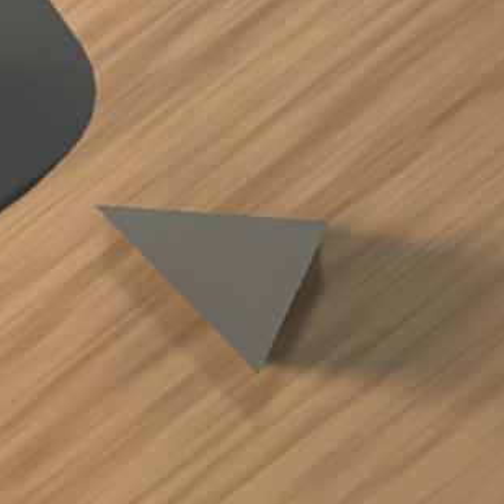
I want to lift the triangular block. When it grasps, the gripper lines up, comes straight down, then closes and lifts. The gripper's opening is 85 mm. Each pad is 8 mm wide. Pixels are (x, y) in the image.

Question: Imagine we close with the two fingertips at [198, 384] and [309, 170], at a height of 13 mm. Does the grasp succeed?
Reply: Yes
